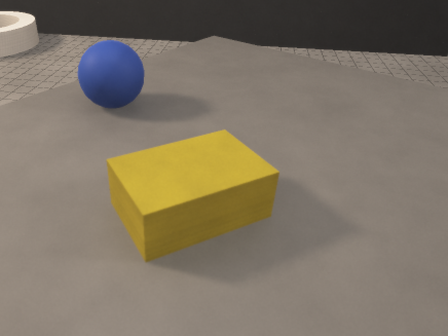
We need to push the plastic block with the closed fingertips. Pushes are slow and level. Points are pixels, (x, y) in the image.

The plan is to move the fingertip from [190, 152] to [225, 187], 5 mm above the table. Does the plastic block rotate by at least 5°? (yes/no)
yes
